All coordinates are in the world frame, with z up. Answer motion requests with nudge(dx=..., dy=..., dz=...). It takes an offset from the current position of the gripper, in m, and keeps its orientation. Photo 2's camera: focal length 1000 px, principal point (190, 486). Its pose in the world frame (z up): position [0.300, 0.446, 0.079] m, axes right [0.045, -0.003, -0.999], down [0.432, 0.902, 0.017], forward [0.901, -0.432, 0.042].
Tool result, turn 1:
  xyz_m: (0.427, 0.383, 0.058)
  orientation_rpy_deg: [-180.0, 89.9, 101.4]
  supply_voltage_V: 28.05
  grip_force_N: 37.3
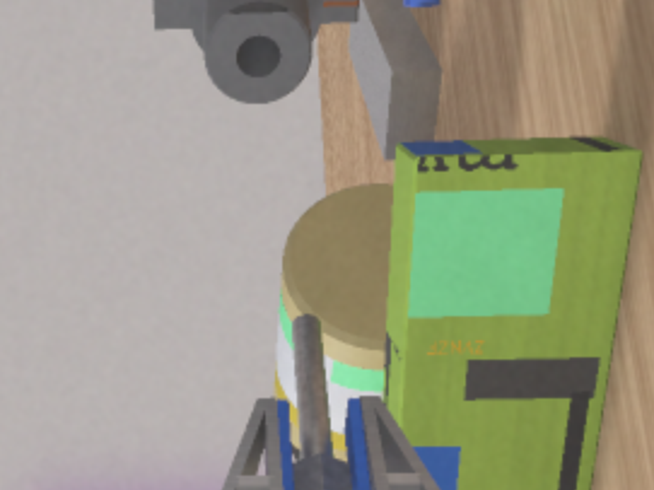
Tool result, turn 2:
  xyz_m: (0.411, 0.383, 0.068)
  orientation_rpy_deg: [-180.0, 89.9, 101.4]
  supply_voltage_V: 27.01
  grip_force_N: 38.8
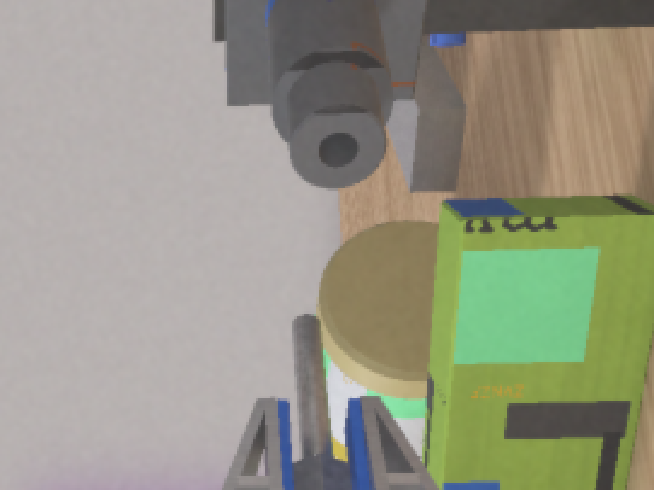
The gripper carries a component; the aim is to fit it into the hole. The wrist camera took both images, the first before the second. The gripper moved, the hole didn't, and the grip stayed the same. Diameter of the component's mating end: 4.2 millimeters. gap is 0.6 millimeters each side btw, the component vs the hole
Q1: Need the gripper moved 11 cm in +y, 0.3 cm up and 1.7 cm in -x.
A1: nudge(dx=-0.017, dy=0.110, dz=0.003)

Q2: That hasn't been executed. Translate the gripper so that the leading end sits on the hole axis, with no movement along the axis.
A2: nudge(dx=-0.019, dy=-0.004, dz=-0.004)
